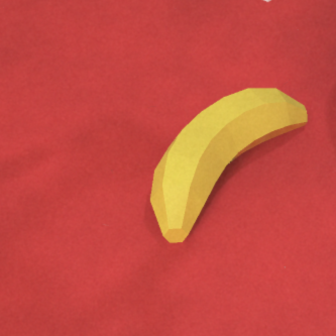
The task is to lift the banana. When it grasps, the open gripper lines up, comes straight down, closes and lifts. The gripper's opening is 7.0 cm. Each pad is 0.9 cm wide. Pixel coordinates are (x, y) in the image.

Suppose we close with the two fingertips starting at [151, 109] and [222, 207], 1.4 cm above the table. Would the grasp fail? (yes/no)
yes
